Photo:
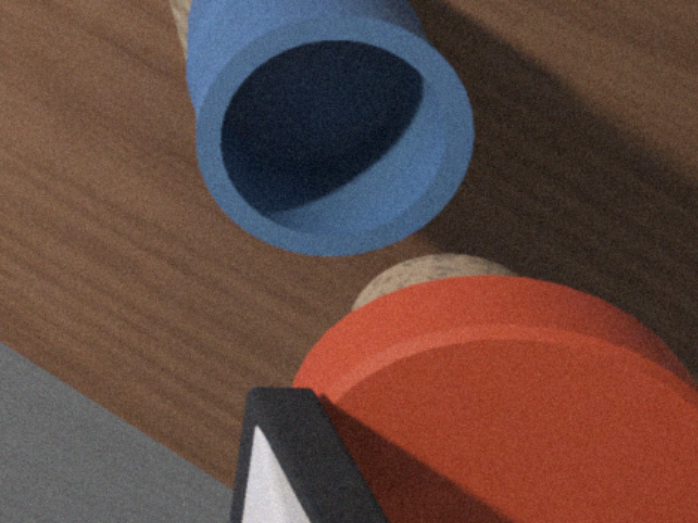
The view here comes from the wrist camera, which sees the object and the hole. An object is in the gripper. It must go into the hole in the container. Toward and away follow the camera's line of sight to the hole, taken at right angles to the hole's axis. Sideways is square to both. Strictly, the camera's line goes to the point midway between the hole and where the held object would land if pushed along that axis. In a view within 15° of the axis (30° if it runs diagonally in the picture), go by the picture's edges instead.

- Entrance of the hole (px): [329, 141]
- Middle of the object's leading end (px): [447, 334]
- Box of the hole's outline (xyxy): [220, 40, 445, 235]
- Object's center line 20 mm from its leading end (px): [482, 434]
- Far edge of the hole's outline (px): [366, 229]
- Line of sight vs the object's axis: 34°
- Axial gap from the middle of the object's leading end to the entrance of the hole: 16.7 mm
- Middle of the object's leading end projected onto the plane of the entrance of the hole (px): [419, 272]

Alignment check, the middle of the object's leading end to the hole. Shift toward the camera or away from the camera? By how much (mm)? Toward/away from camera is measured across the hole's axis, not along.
Toward, 24.2 mm

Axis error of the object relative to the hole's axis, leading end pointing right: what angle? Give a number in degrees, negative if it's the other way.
+3

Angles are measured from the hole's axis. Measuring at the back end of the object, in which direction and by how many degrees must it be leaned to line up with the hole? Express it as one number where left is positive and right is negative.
-3°
